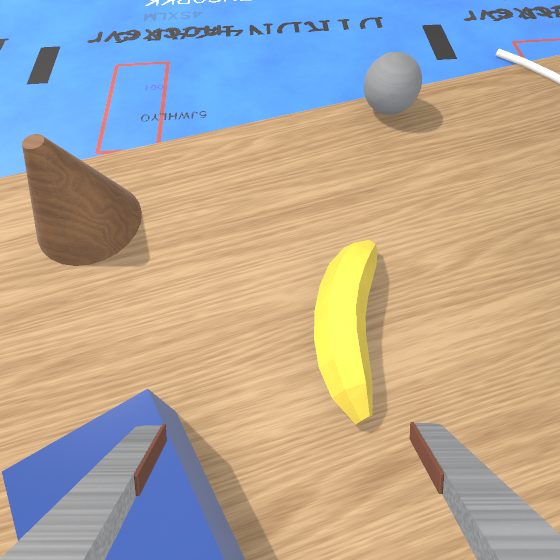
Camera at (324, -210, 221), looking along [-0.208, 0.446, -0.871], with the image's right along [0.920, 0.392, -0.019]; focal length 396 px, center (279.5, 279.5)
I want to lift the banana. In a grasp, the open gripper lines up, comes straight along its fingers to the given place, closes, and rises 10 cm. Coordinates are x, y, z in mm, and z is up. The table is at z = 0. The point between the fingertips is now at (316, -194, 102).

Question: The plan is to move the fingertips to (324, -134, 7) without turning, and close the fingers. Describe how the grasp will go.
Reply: It's held firmly, and lifts cleanly.
